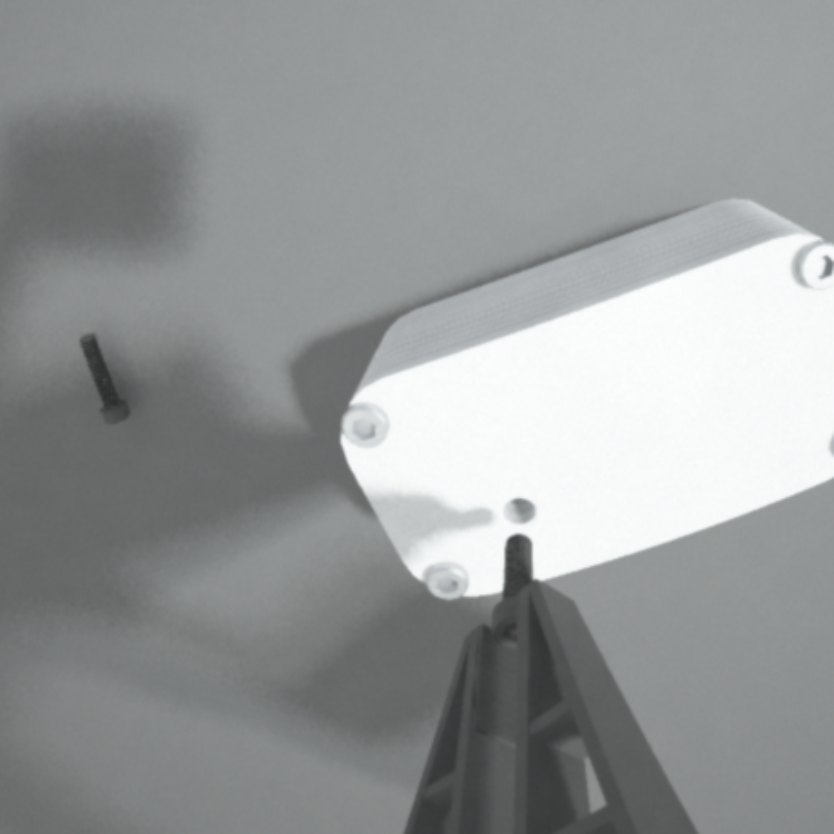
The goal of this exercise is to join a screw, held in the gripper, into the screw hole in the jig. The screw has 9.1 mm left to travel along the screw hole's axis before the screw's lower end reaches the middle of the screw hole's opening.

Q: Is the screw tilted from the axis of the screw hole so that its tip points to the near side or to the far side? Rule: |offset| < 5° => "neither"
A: neither
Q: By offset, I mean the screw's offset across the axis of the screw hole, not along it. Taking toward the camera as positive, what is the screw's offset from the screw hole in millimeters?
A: 1.1 mm
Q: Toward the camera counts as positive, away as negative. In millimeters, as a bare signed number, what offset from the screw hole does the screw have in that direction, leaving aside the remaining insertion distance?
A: 1.1
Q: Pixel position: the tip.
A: (518, 543)
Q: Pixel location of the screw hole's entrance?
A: (519, 513)
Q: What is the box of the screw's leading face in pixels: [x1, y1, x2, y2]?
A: [504, 532, 533, 555]
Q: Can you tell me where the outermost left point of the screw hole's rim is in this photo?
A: (502, 512)
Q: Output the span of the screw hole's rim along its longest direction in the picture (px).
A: 34
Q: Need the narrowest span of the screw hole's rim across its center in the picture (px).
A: 27
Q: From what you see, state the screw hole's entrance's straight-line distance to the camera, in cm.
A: 10.6 cm
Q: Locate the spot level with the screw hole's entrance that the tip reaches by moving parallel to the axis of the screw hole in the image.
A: (518, 507)
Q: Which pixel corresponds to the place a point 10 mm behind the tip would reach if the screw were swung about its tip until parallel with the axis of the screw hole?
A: (518, 591)
